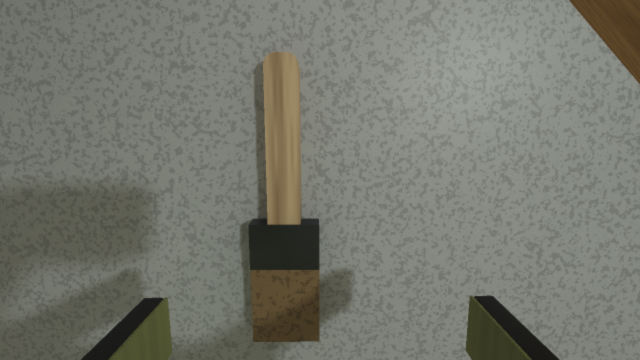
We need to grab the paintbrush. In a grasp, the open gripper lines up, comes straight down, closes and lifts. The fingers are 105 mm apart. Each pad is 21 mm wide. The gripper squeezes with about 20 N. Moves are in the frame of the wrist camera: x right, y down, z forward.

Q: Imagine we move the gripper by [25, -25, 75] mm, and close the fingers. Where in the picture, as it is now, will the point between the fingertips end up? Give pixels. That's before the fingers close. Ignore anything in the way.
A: [362, 224]

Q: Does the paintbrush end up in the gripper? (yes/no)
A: no

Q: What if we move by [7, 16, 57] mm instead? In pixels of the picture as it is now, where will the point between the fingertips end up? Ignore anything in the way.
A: [332, 305]

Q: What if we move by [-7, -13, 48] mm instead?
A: [305, 254]

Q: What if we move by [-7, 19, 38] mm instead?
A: [304, 327]

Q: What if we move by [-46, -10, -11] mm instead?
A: [175, 307]

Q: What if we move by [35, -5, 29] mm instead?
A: [398, 282]

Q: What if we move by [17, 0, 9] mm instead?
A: [363, 313]

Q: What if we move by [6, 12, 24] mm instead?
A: [332, 327]
